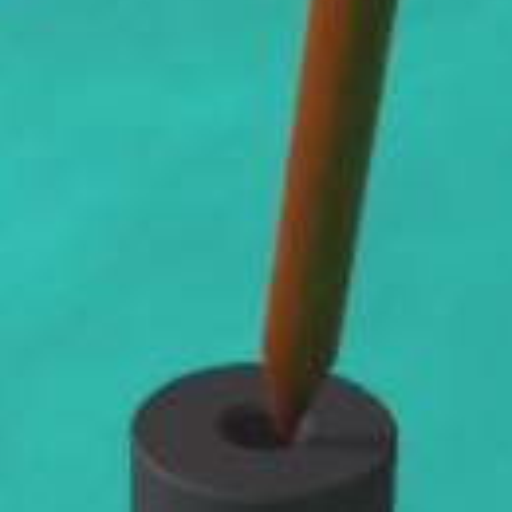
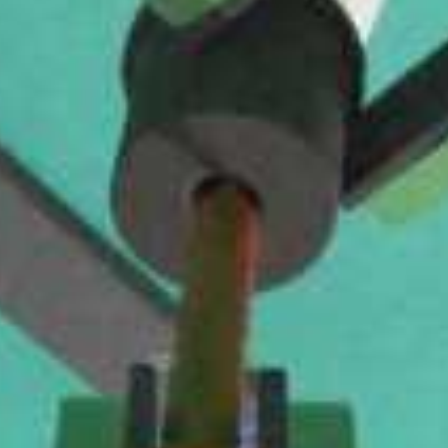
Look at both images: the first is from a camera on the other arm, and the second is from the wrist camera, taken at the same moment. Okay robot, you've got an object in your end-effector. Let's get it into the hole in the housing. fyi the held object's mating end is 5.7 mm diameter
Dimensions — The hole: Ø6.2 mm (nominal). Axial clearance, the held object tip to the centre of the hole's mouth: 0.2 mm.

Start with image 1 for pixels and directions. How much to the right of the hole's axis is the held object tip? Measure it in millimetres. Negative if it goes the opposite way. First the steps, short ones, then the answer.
Tip at (285, 438), hole at (264, 425)
Gap along the axis ≈ 0.2 mm
Pushed straight in, it lands at (285, 441)
Its miss has a component of 21.5 px to the right
Scale that way ≈ 13.32 px/mm
Offset = 21.5 / 13.32 = 1.6 mm
Answer: 1.6

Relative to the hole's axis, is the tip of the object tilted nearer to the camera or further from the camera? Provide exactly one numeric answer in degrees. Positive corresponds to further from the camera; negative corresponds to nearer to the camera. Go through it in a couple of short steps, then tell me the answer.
If it were straight, the object would be seen about 59° from end-on
It's seen about 50° from end-on
Its tail end leans 59 - 50 = 9° nearer to the camera, so its tip points further from the camera
Answer: 9

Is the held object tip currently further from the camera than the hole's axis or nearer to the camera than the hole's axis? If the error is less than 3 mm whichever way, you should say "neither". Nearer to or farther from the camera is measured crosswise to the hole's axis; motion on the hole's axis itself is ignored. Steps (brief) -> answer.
Image 1: tip at (285, 438), hole at (264, 425)
Image 2: tip at (228, 183), hole at (223, 206)
Let g be the gap along the axis, d the offset away from image 1's camera, and s the offset to the right in image 1
s ≈ 1.6 mm
In image 1 it looks -0.9 mm out along the axis: 0.86 g + 0.52 d = -0.9
In image 2 it looks 0.1 mm across the axis (right is positive): -0.63 d - 0.78 s = 0.1
Solving: g = 0.2 mm, d = -2.1 mm
Answer: neither
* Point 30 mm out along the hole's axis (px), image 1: (271, 52)
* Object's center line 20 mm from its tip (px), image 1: (319, 219)
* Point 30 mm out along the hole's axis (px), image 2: (190, 419)
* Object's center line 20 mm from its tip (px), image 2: (217, 281)
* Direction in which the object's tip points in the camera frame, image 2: [0.00, -0.45, 0.89]
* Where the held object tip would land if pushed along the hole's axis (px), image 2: (228, 181)
